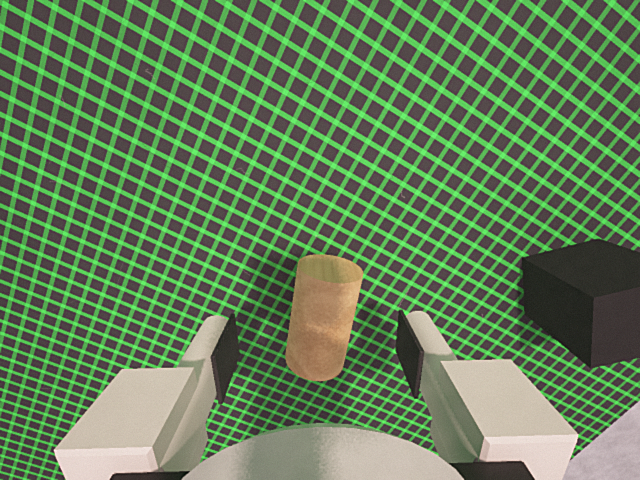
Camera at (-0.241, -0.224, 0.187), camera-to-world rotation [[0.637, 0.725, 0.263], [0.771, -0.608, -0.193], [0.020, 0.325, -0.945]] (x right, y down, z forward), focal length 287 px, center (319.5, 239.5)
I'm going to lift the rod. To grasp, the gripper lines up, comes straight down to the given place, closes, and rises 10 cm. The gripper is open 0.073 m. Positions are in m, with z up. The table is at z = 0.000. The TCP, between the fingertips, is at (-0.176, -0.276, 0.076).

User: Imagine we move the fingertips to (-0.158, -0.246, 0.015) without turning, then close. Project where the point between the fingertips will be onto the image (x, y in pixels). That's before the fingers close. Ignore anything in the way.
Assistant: (369, 266)

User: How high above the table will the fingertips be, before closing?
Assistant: 0.015 m

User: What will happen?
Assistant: A finger hits the rod on the way in.

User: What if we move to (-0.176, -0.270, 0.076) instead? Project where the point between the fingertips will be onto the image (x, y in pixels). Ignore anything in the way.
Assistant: (328, 324)

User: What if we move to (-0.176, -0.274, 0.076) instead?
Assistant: (320, 329)

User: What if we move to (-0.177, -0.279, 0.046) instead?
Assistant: (312, 300)

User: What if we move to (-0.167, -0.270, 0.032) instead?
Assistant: (334, 291)
